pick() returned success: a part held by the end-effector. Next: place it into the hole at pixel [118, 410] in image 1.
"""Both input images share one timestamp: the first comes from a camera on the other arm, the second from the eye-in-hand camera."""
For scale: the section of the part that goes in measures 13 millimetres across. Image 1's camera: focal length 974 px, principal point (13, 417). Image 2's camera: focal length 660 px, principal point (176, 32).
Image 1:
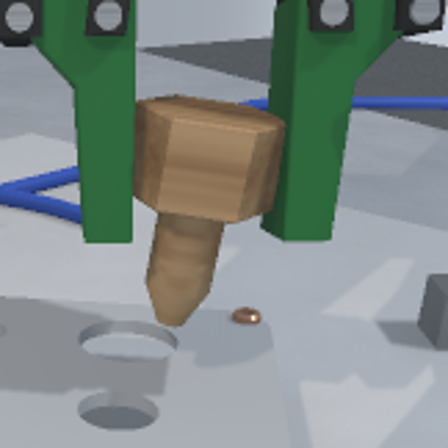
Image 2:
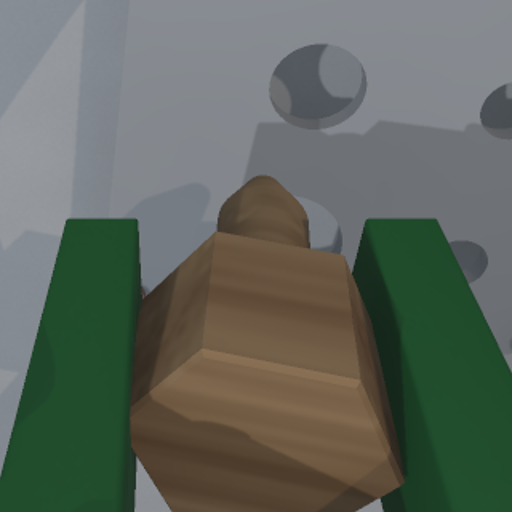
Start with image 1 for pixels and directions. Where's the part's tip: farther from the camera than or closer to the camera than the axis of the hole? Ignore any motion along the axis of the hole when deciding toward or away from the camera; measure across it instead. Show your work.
Image 1: tip at (170, 321), hole at (118, 410)
Image 2: tip at (263, 189), hole at (317, 88)
Let g be the gap along the axis, d the offset away from image 1's camera, and s the offset to the right in image 1
s ≈ 9.1 mm
In image 1 it looks 18.5 mm out along the axis: 0.88 g + 0.48 d - 0.01 s = 18.5
In image 2 it looks 12.1 mm out along the axis: 0.5 g + 0.76 d - 0.41 s = 12.1
Solving: g = 15.2 mm, d = 10.8 mm
Answer: farther

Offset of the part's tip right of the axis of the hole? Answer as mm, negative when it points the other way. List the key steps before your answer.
Tip at (170, 321), hole at (118, 410)
Gap along the axis ≈ 15.4 mm
Pushed straight in, it lands at (164, 389)
Its miss has a component of 44.6 px right
Scale that way ≈ 4.89 px/mm
Offset = 44.6 / 4.89 = 9.1 mm
Answer: +9.1

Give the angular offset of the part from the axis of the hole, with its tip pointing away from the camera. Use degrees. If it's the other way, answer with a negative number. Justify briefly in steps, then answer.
Tip at (170, 321)
30 mm back along its center line: (200, 174)
If it were straight, that would be at (182, 174)
The difference has a component of 1.1 px farther from the camera
At about 1.42 px/mm, that's 1.1 / 1.42 = 0.8 mm
Its tail end leans asin(0.8 / 30) = 2° that way, so its tip points closer to the camera
Answer: -2

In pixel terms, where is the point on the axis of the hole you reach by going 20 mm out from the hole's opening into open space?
(123, 318)

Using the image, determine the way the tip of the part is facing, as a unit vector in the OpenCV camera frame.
[-0.11, 0.87, 0.48]

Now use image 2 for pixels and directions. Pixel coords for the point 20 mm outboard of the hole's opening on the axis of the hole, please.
(342, 155)

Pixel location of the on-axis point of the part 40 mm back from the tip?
(257, 439)

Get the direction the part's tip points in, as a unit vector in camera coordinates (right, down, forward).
[0.14, -0.41, 0.90]

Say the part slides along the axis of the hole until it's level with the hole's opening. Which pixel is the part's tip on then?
(255, 135)

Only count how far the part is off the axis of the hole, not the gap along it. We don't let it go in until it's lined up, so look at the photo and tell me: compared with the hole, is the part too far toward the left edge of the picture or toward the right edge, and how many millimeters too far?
Toward the left edge, 12.5 mm

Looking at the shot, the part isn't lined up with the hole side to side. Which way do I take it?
Right
